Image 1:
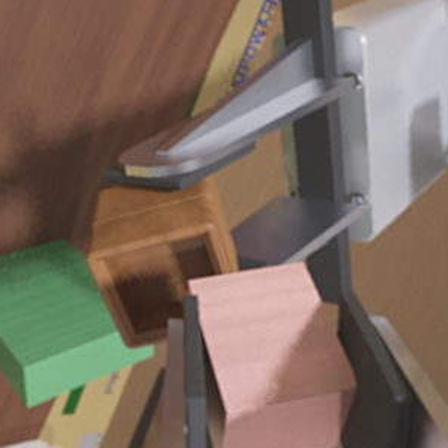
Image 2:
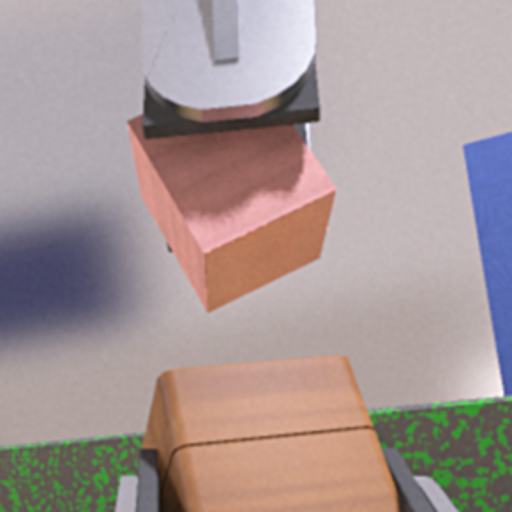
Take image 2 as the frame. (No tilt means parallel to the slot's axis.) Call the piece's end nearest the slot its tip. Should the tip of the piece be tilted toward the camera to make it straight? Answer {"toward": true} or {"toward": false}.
{"toward": true}

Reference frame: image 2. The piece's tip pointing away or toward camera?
away

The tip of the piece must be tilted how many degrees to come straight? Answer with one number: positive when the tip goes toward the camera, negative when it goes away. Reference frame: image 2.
+14°

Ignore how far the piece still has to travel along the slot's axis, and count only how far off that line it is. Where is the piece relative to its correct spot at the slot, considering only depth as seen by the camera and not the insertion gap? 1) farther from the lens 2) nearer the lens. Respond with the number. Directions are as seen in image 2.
2

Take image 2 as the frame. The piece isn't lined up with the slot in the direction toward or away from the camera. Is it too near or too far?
Too near

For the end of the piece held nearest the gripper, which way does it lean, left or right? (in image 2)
left

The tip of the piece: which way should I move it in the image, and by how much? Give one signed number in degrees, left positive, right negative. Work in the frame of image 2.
13°

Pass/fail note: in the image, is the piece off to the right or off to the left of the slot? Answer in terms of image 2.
Off to the right

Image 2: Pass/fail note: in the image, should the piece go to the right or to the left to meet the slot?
To the left
